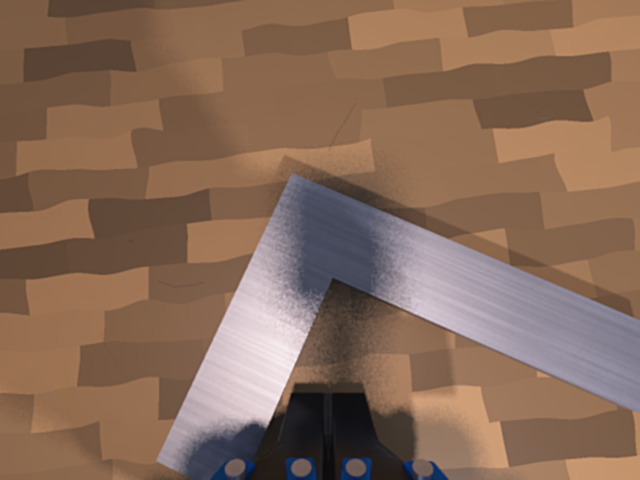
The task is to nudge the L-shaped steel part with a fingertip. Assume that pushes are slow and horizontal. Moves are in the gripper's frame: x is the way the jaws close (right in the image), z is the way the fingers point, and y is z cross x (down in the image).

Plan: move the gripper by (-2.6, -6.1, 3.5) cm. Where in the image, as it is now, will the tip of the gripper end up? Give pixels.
(248, 195)

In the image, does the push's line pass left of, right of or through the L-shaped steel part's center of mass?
Left of it

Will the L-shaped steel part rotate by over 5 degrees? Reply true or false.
true
